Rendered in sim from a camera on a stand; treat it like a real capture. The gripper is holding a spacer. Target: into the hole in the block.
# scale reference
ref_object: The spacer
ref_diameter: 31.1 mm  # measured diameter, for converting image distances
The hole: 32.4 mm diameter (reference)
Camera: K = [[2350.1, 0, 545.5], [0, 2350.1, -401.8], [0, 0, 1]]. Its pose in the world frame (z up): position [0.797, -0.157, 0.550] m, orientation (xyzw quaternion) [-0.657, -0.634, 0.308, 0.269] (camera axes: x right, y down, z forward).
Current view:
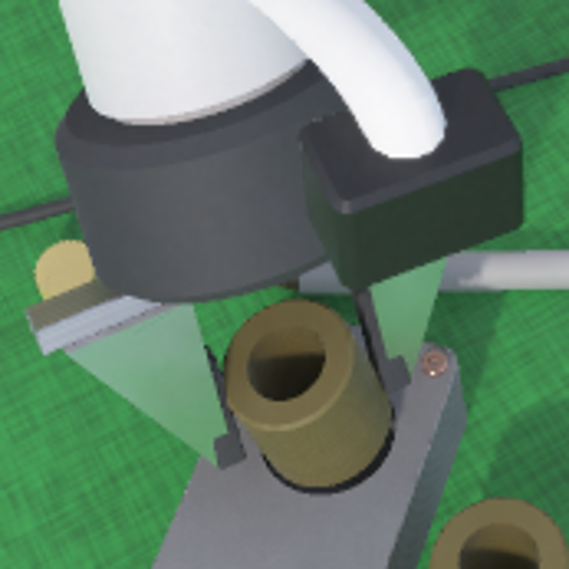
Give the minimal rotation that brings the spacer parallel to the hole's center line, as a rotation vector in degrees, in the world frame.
[-9, -5, 0]

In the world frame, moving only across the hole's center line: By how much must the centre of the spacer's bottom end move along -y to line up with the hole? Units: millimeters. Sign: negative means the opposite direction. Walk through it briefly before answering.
Move right ≈ -0.2 mm, along [-0.28, 0.96, 0.00]
Move to the far side ≈ 0.3 mm, along [-0.96, -0.28, 0.00]
y: -0.2 × 0.96 + 0.3 × -0.28 = -0.3 mm
So: 0.3

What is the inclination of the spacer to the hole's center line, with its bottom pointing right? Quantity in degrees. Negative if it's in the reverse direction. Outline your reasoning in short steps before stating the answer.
Bottom at [326, 421]
30 mm back along its center line: [288, 365]
If it were straight, that would be at [309, 352]
The difference has a component of 23.6 px left
At about 4.53 px/mm, that's 23.6 / 4.53 = 5.2 mm
Its upper end leans asin(5.2 / 30) = 10° that way, so its bottom points right
So: 10

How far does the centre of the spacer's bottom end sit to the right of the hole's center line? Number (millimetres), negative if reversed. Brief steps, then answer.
Bottom at [326, 421], hole at [327, 429]
Gap along the axis ≈ 4.2 mm
Pushed straight in, it lands at [328, 430]
Its miss has a component of 1.0 px right
Scale that way ≈ 4.33 px/mm
Offset = 1.0 / 4.33 = 0.2 mm
So: 0.2

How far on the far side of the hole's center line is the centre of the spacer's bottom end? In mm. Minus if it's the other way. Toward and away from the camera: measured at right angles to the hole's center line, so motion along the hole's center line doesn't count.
-0.3

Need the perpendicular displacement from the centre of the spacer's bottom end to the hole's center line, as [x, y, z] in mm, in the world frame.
[-0.2, -0.3, 0.0]

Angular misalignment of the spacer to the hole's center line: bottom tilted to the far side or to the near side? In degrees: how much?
2 deg to the far side

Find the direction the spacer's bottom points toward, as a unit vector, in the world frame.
[-0.09, 0.16, -0.98]

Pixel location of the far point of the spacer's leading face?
[311, 362]

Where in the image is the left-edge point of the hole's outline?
[260, 450]

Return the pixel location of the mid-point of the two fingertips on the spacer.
[312, 419]

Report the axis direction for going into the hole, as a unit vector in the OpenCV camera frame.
[0.06, 0.74, 0.66]

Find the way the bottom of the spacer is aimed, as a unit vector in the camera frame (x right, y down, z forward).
[0.22, 0.67, 0.71]

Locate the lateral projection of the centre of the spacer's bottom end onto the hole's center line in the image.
[325, 420]
